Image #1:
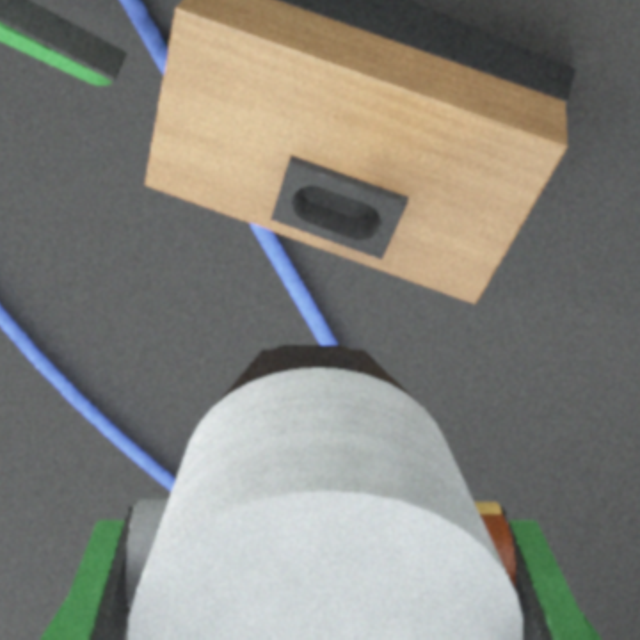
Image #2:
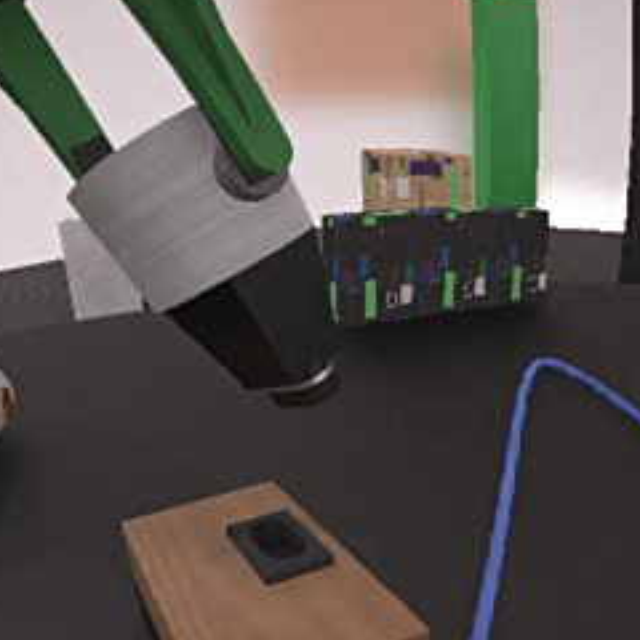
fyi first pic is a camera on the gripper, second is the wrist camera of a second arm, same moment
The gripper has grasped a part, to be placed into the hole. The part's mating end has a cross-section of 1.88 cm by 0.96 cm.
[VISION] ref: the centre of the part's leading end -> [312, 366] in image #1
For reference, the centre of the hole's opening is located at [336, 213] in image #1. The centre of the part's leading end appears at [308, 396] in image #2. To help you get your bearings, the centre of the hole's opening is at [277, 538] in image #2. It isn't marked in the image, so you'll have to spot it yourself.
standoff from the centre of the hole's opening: 29.5 mm
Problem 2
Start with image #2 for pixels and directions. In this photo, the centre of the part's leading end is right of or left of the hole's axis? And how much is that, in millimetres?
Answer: 10.2 mm right
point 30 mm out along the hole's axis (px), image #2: [261, 412]
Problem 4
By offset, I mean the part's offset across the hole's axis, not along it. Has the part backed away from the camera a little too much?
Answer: Yes
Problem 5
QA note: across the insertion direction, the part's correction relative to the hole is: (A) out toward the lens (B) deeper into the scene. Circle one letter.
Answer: A
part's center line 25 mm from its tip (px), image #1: [315, 445]
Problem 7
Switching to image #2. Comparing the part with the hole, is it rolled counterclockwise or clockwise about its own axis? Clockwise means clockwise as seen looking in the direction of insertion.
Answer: counterclockwise
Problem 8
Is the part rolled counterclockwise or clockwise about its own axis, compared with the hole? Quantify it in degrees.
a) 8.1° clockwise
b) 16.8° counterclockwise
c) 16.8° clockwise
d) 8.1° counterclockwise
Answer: b
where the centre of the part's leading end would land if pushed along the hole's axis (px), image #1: [341, 266]
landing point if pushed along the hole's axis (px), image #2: [319, 514]
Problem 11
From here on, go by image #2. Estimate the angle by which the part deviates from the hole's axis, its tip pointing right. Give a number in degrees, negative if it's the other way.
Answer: 22.7
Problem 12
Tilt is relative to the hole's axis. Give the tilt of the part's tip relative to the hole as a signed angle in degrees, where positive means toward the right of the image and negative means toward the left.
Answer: +22.7°
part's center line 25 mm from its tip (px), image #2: [251, 297]
